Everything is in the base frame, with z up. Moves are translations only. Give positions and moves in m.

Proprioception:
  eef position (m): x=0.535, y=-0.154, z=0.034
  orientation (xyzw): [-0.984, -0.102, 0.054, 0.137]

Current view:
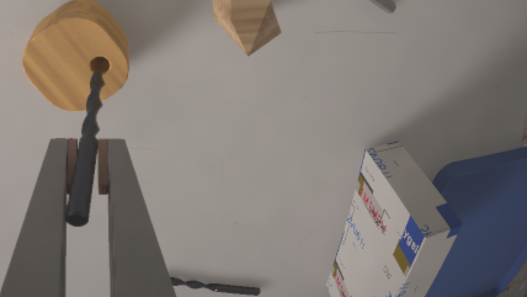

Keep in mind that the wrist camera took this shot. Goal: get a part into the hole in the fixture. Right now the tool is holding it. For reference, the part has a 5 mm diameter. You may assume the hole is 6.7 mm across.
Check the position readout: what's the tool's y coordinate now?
-0.154
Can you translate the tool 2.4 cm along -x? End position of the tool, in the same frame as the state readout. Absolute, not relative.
x=0.511, y=-0.154, z=0.034
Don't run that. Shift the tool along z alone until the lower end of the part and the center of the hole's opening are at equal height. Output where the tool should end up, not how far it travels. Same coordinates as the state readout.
x=0.535, y=-0.154, z=0.026
